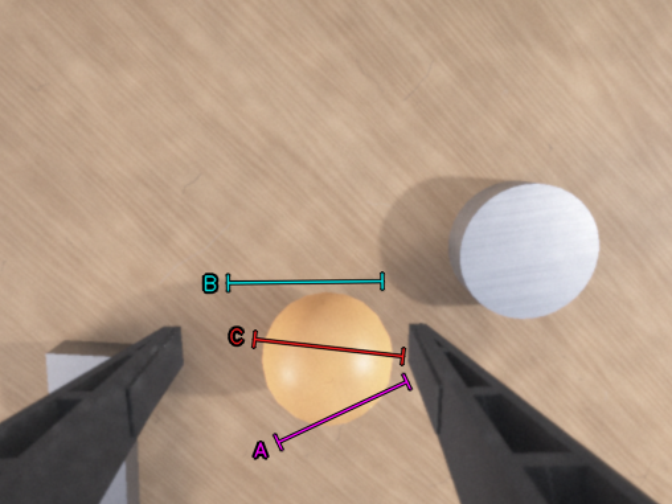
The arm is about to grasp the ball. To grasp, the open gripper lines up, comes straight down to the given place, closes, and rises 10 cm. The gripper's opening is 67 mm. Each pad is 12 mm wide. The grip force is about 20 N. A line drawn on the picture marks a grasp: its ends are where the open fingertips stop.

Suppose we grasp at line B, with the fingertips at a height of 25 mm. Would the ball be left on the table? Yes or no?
Yes
